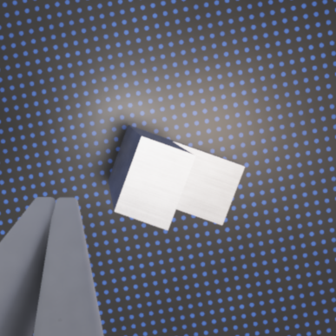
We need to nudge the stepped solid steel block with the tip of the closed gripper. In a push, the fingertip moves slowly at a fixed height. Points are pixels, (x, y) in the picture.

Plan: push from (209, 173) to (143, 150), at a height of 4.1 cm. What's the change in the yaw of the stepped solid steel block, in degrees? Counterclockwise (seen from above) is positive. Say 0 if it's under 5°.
33
